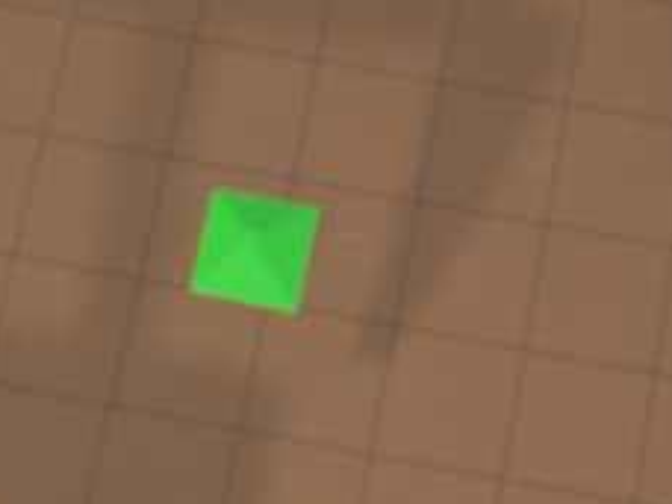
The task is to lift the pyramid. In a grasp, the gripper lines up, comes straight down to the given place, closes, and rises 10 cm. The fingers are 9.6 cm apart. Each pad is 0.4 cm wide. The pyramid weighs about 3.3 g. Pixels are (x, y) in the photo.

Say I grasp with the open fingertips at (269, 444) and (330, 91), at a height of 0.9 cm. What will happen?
The fingers miss it, and close on air.
